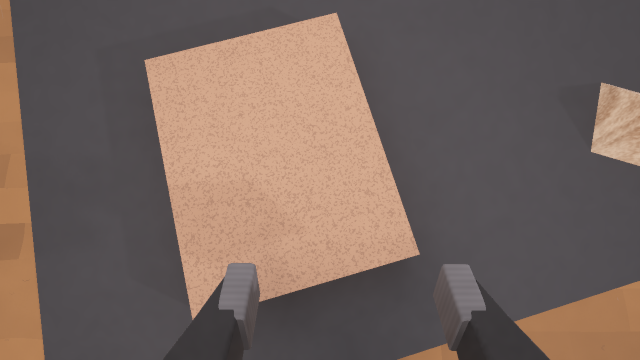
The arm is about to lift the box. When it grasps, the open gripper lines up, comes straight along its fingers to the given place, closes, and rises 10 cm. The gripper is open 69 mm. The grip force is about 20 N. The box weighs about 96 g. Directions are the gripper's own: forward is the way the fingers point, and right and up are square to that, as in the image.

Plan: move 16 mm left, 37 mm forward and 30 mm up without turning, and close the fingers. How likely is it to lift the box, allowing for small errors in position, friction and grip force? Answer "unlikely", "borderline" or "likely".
unlikely

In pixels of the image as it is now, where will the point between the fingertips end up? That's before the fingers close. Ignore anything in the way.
[308, 161]

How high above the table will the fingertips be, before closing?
61 mm
